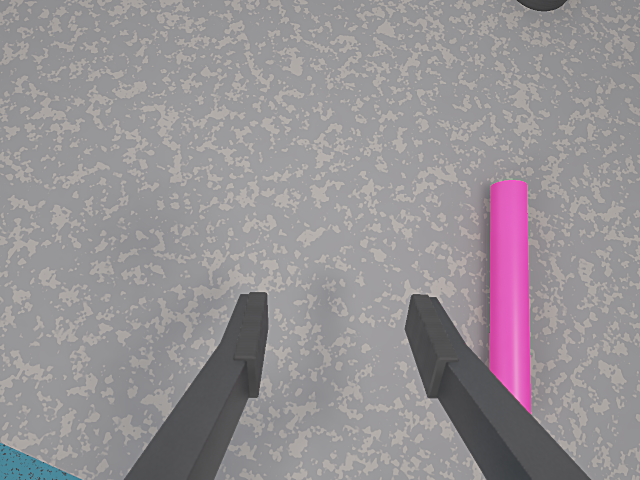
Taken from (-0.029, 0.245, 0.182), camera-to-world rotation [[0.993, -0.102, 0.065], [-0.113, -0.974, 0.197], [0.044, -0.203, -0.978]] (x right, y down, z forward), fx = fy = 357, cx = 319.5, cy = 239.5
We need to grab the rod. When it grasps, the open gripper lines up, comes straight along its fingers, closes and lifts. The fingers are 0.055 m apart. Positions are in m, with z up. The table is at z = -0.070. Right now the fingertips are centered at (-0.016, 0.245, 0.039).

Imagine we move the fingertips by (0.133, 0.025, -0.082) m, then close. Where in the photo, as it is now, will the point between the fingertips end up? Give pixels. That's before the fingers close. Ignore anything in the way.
(521, 249)

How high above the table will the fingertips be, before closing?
0.027 m

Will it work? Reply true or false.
false
